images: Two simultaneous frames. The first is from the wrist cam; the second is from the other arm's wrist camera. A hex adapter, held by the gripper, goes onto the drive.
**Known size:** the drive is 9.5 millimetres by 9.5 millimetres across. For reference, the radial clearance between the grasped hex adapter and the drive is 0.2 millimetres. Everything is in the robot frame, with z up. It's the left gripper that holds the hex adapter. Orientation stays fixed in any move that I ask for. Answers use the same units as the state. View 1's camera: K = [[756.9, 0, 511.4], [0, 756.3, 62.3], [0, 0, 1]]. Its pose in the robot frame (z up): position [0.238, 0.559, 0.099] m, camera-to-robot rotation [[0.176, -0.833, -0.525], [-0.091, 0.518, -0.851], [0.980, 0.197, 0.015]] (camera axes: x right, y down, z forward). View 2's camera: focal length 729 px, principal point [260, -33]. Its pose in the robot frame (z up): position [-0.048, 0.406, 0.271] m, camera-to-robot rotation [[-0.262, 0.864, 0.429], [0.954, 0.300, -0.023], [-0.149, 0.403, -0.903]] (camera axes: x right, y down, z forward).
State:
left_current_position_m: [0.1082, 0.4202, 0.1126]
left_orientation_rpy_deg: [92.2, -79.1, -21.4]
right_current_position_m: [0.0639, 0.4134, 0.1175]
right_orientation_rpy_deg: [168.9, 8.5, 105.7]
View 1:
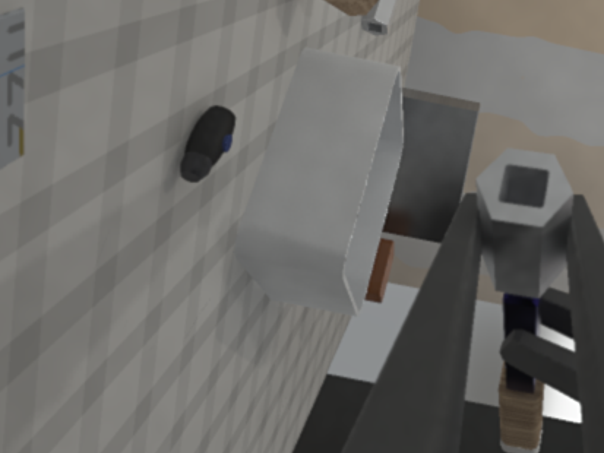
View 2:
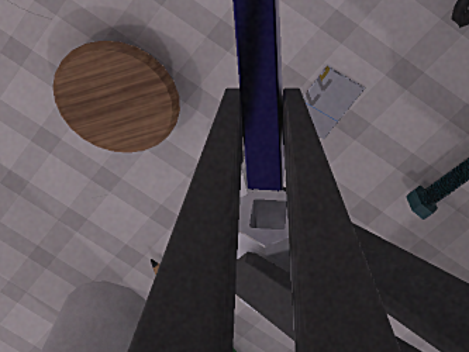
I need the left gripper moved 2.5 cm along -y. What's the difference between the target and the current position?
[0.0000, -0.0250, 0.0000]
